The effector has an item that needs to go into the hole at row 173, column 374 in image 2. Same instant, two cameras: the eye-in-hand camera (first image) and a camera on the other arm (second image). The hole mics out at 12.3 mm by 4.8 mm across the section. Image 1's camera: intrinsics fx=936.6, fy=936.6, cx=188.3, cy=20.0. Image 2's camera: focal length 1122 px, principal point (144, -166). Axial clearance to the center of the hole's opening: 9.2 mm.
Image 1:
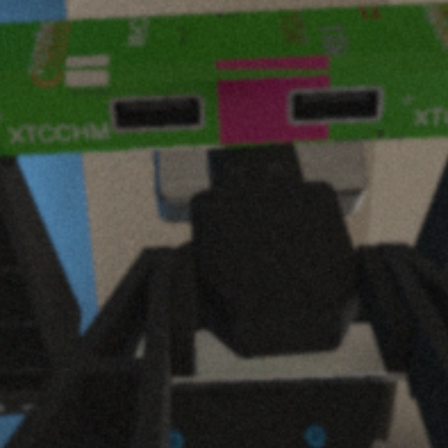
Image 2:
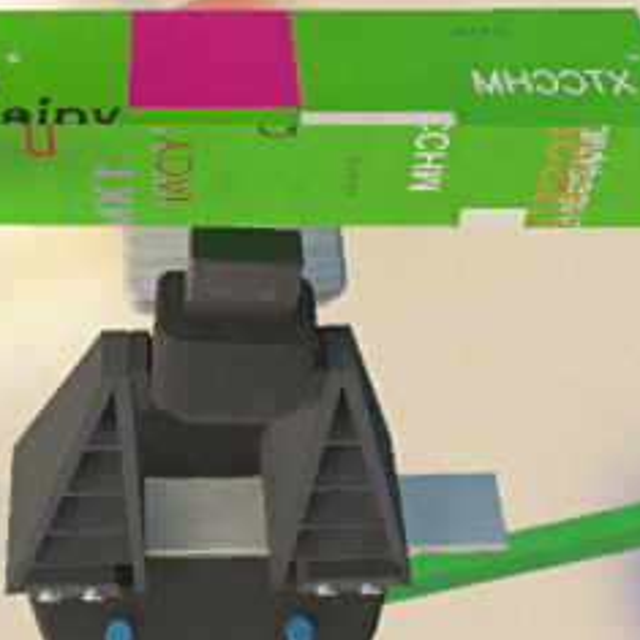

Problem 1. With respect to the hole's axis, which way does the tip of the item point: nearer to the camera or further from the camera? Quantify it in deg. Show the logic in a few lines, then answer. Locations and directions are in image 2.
Tip at (247, 243)
30 mm back along its center line: (223, 388)
If it were straight, that would be at (240, 401)
The difference has a component of 9.6 px further from the camera
At about 7.85 px/mm, that's 9.6 / 7.85 = 1.2 mm
Its rear end leans asin(1.2 / 30) = 2° that way, so its tip points nearer to the camera
Answer: 2° nearer
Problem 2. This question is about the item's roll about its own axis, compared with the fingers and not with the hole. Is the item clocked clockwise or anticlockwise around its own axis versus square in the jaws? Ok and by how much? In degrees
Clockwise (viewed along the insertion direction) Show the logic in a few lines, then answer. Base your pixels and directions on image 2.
Across its tip, its midline runs from (190, 241) to (303, 245)
Square in the fingers, that would run from (190, 243) to (303, 244)
So it's rolled about 2° anticlockwise
Answer: 2° anticlockwise
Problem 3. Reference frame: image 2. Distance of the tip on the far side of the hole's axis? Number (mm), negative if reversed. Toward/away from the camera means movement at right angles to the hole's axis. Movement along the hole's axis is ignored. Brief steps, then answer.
Tip at (247, 243), hole at (374, 173)
Gap along the axis ≈ 9.2 mm
Pushed straight in, it lands at (249, 186)
Its miss has a component of 30.1 px nearer to the camera
Scale that way ≈ 7.74 px/mm
Offset = 30.1 / 7.74 = 3.9 mm
Answer: -3.9
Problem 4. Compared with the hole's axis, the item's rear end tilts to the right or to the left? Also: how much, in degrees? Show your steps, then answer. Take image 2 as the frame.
Tip at (247, 243)
30 mm back along its center line: (223, 388)
If it were straight, that would be at (240, 401)
The difference has a component of 17.9 px to the left
At about 8.3 px/mm, that's 17.9 / 8.3 = 2.2 mm
Its rear end leans asin(2.2 / 30) = 4° that way, so its tip points to the right
Answer: 4° left
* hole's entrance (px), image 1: (157, 113)
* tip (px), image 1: (250, 158)
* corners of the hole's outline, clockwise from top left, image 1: (113, 101), (199, 97), (200, 125), (116, 128)
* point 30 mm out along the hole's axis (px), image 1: (150, 262)
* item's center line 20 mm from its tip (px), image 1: (271, 255)
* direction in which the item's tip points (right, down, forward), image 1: [-0.06, -0.44, 0.90]
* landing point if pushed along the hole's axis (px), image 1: (246, 118)
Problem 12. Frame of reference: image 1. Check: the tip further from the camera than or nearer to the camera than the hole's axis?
further
